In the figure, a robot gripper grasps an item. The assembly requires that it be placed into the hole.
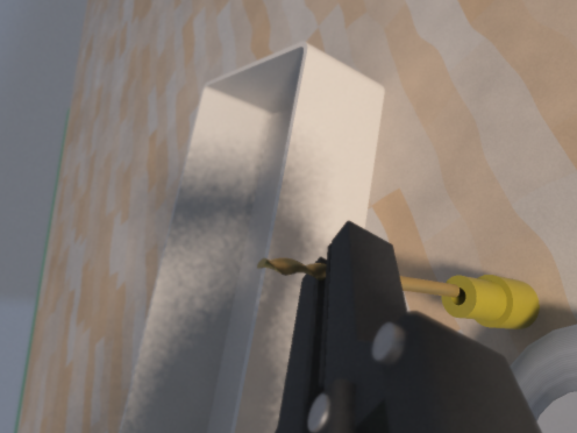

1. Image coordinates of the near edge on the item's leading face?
(460, 291)
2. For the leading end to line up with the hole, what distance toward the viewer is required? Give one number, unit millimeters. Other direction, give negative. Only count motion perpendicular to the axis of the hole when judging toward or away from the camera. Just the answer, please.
-0.1
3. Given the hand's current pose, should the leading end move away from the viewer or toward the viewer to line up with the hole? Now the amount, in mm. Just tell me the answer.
0.1 mm away
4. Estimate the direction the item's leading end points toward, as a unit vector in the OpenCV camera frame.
[0.74, 0.26, 0.63]
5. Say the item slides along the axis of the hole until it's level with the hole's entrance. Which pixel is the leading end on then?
(459, 291)
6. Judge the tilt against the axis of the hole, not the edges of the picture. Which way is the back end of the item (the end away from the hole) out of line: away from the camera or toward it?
Away from the camera
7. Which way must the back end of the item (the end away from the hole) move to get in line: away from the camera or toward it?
Toward it
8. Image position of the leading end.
(455, 290)
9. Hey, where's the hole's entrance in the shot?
(458, 296)
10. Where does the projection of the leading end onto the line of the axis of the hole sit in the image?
(454, 295)
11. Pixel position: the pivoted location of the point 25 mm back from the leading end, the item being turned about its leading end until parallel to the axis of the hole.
(397, 282)
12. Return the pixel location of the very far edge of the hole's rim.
(451, 295)
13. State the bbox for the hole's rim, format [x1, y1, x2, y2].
[451, 287, 465, 305]
